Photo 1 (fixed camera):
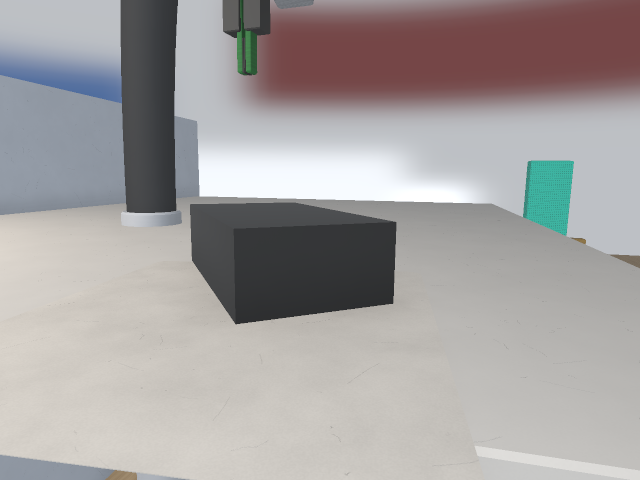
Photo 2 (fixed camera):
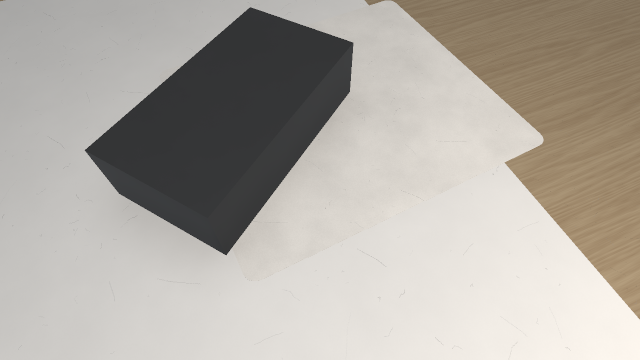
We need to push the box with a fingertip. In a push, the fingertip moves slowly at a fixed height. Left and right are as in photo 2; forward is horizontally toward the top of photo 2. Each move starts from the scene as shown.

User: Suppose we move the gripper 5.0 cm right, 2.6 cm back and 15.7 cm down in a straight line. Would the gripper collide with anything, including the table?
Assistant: Yes

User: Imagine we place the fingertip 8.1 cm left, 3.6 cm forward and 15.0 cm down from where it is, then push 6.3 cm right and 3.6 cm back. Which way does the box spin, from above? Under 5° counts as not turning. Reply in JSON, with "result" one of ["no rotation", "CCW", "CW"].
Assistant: {"result": "CCW"}

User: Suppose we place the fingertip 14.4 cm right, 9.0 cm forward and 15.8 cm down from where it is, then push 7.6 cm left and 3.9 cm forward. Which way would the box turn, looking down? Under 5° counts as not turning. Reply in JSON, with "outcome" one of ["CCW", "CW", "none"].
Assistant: {"outcome": "CCW"}

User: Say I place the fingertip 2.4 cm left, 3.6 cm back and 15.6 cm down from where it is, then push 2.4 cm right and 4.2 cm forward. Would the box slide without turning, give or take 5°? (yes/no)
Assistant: yes

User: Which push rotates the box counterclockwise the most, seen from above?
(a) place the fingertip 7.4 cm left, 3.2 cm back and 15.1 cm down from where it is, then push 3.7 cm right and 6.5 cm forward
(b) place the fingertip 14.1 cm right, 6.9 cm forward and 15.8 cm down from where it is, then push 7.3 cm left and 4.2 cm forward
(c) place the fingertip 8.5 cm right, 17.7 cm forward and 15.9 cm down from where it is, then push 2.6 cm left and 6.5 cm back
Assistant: (b)

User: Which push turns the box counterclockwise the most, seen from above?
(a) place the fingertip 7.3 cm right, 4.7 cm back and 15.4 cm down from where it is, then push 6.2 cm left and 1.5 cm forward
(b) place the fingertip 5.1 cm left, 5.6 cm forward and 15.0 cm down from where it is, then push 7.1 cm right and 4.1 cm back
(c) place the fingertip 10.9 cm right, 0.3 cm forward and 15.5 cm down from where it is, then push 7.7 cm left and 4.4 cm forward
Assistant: (b)
